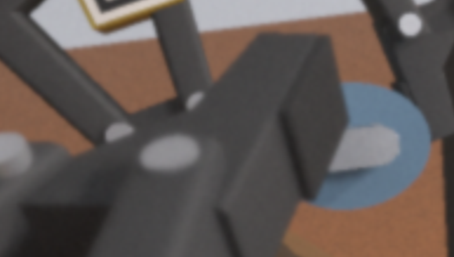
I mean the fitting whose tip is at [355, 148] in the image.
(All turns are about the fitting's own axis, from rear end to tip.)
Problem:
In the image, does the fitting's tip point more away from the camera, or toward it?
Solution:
toward
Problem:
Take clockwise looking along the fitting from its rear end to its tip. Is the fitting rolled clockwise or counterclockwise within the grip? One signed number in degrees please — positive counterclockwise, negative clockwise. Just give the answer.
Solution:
17
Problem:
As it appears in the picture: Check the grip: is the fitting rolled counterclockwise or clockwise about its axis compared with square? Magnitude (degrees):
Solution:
17° clockwise
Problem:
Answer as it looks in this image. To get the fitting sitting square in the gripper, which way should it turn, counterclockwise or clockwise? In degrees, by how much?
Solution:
17° counterclockwise
